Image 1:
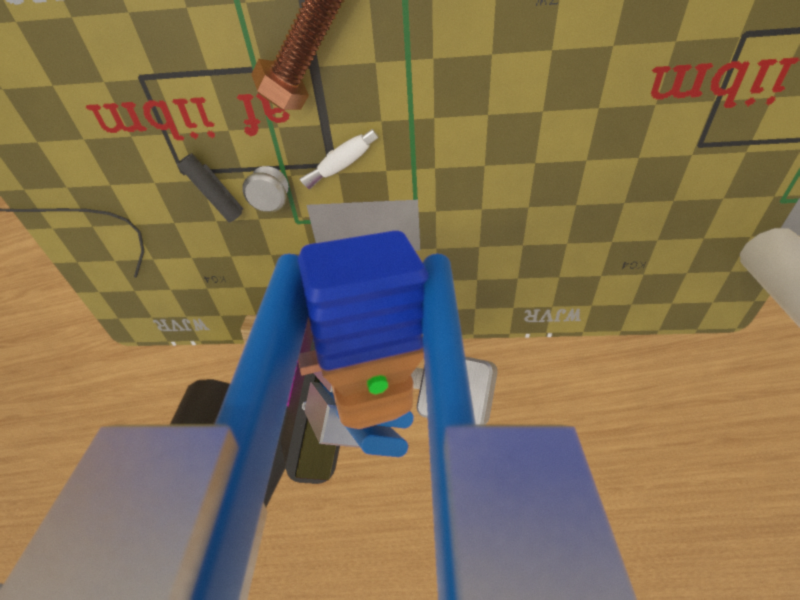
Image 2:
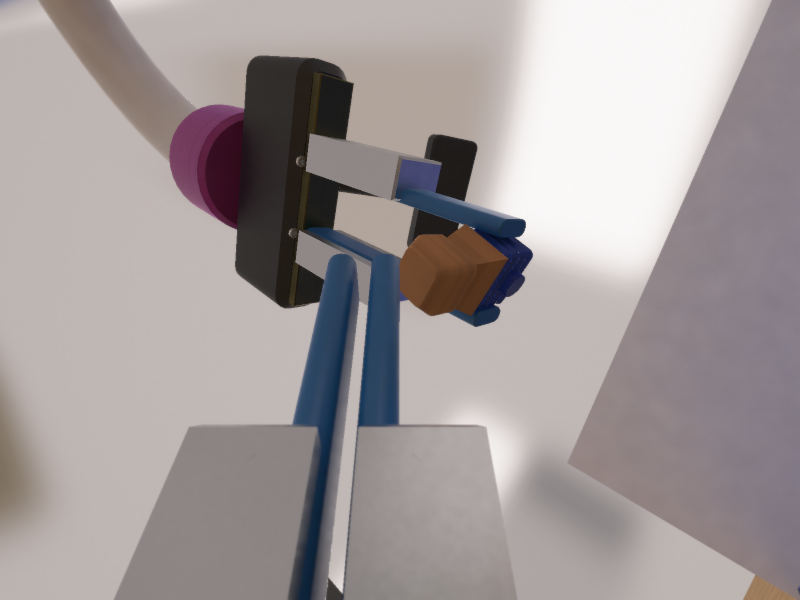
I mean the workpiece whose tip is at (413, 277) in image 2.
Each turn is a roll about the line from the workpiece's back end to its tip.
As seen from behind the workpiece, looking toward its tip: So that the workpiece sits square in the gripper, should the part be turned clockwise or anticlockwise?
clockwise
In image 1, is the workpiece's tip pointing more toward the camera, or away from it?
away
